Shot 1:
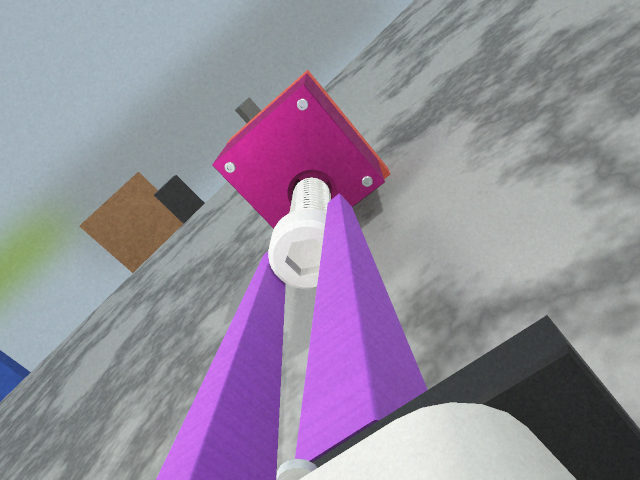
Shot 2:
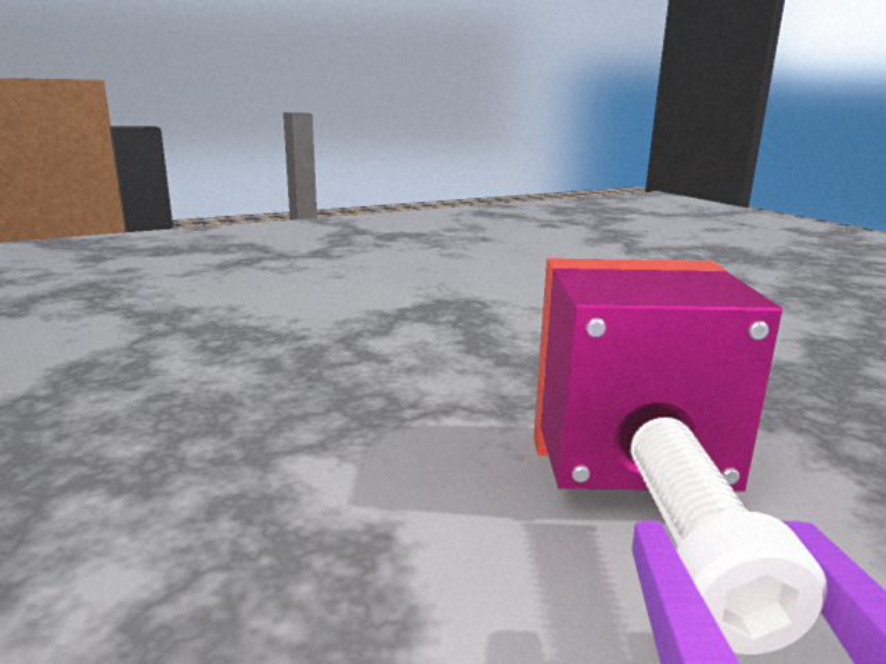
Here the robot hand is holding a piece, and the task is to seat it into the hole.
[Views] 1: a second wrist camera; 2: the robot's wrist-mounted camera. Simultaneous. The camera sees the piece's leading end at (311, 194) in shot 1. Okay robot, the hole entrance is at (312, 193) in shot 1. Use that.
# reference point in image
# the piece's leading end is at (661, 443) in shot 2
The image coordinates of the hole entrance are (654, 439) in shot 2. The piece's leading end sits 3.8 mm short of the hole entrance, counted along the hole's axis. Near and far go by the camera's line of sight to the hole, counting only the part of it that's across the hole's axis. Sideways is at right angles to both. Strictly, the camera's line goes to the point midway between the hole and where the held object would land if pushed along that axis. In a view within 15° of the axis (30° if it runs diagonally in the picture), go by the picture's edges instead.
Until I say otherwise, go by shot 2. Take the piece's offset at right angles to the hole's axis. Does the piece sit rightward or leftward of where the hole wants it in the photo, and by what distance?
Rightward, 0.8 mm
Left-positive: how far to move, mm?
0.8 mm
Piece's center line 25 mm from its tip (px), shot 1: (310, 218)
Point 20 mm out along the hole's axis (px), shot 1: (311, 211)
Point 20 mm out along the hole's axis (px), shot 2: (679, 481)
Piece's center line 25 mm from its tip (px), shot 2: (695, 501)
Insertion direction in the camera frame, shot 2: [0.00, -0.35, 0.94]
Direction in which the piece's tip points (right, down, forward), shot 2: [0.00, -0.35, 0.94]
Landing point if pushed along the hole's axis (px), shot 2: (656, 436)
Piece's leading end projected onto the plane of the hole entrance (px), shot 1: (312, 191)
